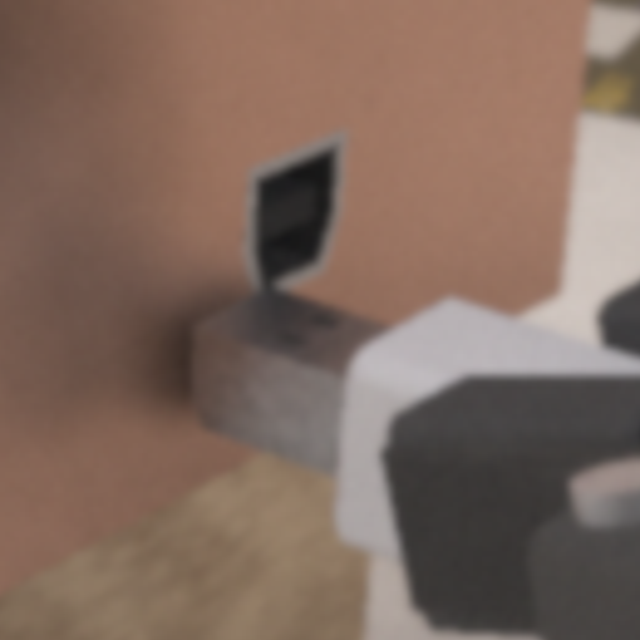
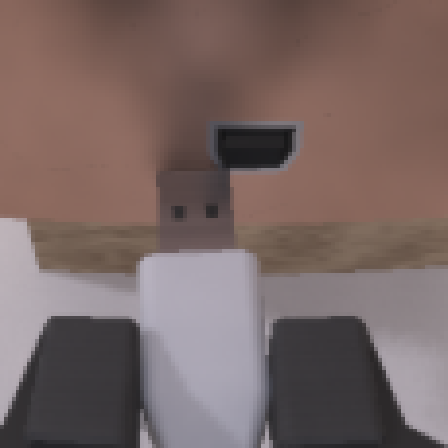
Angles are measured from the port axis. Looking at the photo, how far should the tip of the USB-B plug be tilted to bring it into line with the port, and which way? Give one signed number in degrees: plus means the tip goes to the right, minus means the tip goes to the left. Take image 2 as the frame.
3°

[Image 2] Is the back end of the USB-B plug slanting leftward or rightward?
It slants rightward.

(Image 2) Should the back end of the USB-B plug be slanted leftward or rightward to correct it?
It should be slanted leftward.

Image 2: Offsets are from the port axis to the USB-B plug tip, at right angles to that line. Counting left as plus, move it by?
-6.8 mm

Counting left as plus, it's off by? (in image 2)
6.8 mm

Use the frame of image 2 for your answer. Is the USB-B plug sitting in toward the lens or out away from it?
out

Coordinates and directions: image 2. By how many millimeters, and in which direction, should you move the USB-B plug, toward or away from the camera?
7.1 mm toward the camera
